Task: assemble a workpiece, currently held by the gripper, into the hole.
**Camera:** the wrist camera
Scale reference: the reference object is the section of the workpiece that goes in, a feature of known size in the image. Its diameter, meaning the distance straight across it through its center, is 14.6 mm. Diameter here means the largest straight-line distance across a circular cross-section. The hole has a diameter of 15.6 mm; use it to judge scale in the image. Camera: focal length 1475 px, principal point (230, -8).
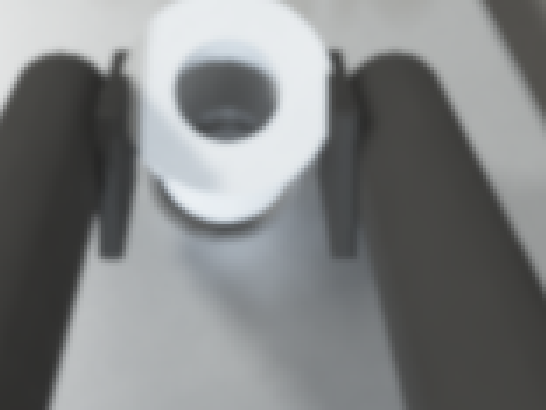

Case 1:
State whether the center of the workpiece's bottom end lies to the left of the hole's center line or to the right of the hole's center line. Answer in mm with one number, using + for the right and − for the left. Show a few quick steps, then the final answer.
Tip at (225, 153), hole at (224, 162)
Gap along the axis ≈ 3.7 mm
Pushed straight in, it lands at (227, 161)
Its miss has a component of 2.8 px to the right
Scale that way ≈ 8.97 px/mm
Offset = 2.8 / 8.97 = 0.3 mm
Answer: 0.3
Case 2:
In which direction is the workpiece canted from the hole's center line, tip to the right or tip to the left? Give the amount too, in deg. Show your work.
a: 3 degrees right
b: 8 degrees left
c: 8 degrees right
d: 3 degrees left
Tip at (225, 153)
20 mm back along its center line: (227, 106)
If it were straight, that would be at (216, 108)
The difference has a component of 11.1 px to the right
At about 10.38 px/mm, that's 11.1 / 10.38 = 1.1 mm
Its upper end leans asin(1.1 / 20) = 3° that way, so its tip points to the left
Answer: d
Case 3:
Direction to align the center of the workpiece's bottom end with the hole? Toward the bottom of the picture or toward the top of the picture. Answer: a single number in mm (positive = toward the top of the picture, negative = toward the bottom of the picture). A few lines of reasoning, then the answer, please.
Tip at (225, 153), hole at (224, 162)
Gap along the axis ≈ 3.7 mm
Pushed straight in, it lands at (227, 161)
Its miss has a component of 1.6 px toward the top of the picture
Scale that way ≈ 8.84 px/mm
Offset = 1.6 / 8.84 = 0.2 mm
Answer: -0.2
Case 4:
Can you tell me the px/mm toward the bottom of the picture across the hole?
8.8
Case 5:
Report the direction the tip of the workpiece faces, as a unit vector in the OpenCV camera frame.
[-0.01, 0.33, 0.94]
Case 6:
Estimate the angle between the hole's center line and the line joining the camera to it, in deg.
13 degrees
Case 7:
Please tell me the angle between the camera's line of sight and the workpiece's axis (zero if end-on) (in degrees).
13 degrees
